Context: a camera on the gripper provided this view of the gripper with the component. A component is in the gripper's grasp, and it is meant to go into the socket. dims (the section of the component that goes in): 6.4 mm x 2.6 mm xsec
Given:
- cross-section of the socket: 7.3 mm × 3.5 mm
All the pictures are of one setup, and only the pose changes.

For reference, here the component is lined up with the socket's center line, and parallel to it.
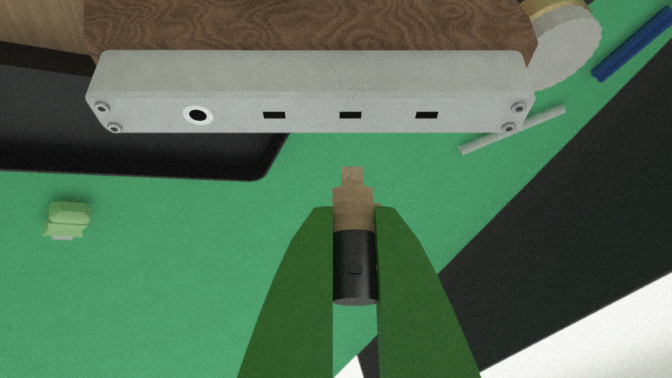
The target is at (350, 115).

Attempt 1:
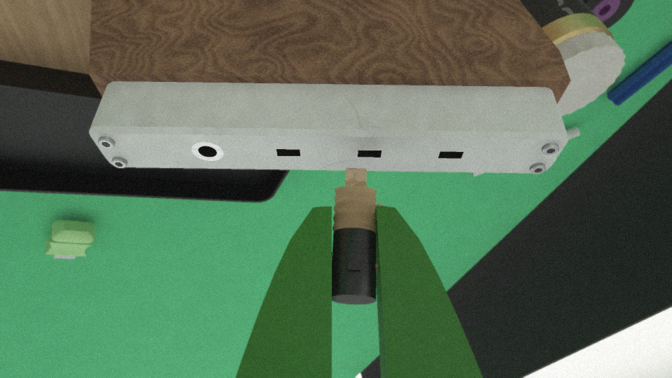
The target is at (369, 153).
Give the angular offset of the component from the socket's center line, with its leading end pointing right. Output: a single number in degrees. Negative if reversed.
1.6
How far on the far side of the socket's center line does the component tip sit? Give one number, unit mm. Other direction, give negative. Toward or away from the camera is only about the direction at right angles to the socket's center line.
2
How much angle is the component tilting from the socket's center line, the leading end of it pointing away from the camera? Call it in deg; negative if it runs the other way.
2.3
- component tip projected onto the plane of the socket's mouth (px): (355, 157)
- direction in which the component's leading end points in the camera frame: [0.05, -0.81, 0.58]

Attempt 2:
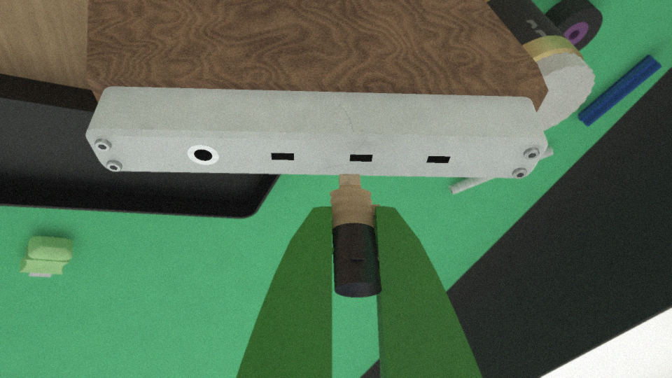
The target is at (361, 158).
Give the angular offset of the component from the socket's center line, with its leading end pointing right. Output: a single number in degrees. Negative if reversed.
-1.8
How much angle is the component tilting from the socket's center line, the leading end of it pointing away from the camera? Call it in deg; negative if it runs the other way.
10.0
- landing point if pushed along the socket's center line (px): (348, 158)
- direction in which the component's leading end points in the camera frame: [-0.03, -0.69, 0.72]

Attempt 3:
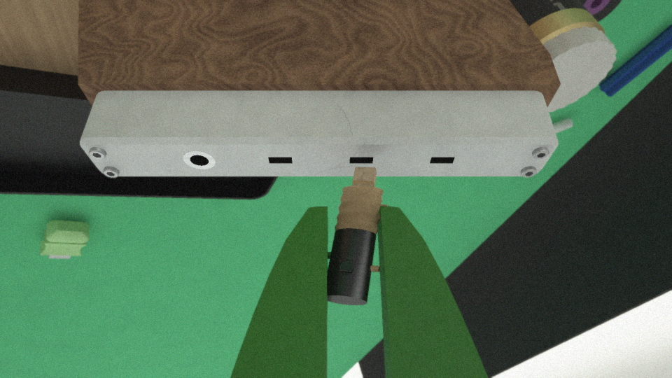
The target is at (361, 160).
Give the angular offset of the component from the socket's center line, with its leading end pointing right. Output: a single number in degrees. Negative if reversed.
9.9
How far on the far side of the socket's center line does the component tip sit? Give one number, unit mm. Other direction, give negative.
0
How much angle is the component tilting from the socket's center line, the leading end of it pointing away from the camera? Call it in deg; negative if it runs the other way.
1.2
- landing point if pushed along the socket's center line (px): (365, 159)
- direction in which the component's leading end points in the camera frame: [0.17, -0.83, 0.53]

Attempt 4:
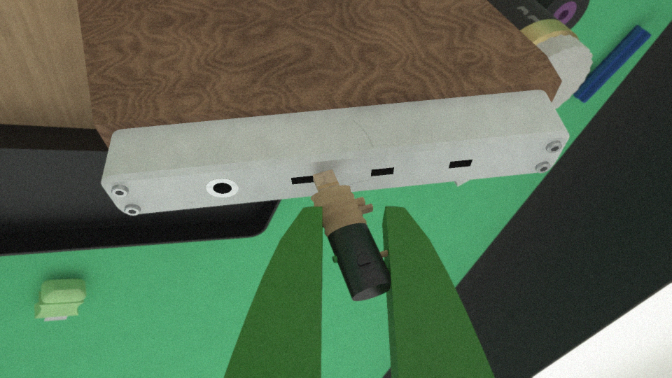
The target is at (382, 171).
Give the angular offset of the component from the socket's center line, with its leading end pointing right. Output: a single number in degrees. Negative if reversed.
-12.9
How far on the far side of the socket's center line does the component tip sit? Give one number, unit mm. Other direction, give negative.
-5
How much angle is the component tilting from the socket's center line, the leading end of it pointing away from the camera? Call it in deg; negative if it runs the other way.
0.3
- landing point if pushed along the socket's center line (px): (322, 172)
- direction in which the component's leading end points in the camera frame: [-0.33, -0.74, 0.59]
